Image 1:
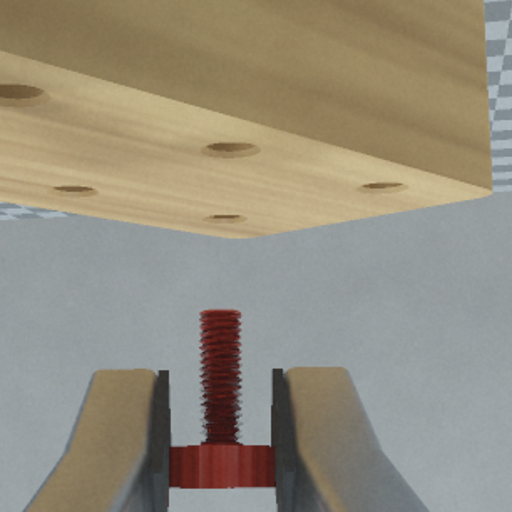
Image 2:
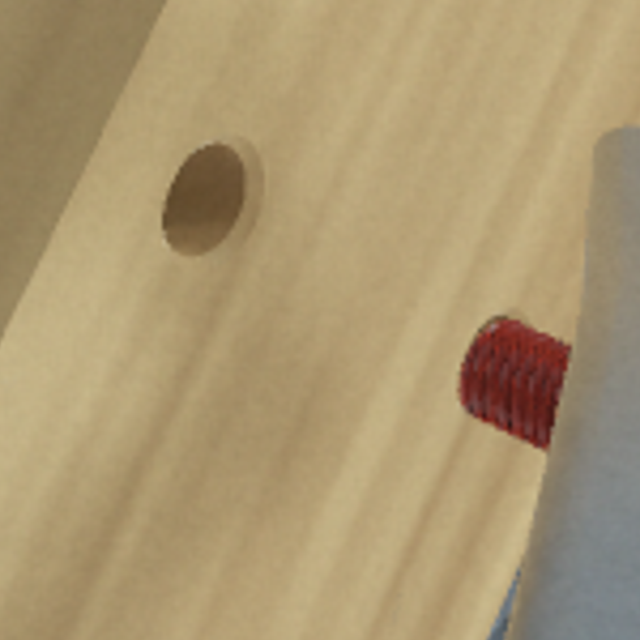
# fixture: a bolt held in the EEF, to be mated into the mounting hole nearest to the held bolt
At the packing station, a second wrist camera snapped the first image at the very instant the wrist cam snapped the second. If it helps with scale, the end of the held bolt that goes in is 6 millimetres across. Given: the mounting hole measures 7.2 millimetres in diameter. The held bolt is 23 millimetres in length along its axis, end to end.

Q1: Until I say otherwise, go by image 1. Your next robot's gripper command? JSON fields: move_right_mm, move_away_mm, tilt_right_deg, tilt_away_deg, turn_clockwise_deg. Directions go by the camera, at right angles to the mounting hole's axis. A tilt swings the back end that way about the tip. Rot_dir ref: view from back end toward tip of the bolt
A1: {"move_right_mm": 1.7, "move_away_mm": 2.5, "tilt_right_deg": 0, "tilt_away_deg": 3, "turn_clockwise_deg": 0}
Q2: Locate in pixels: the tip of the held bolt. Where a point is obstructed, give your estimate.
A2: [220, 312]
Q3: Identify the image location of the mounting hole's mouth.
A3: [230, 150]
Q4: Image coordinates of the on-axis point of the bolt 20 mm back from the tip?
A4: [221, 461]
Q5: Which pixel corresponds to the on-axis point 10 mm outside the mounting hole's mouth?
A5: [231, 219]
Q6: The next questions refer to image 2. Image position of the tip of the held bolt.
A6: [491, 367]
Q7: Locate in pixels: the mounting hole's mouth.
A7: [214, 204]
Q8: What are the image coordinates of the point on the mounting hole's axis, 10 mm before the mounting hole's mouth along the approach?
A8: [339, 252]
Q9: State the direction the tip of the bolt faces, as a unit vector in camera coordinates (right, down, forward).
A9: [-0.79, -0.28, 0.55]
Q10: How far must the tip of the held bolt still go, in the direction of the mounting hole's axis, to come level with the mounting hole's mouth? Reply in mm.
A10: 23 mm
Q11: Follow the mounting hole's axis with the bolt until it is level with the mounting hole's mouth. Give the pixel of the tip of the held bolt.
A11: [187, 246]
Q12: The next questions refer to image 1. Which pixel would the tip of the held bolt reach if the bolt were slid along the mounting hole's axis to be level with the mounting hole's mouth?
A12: [218, 145]
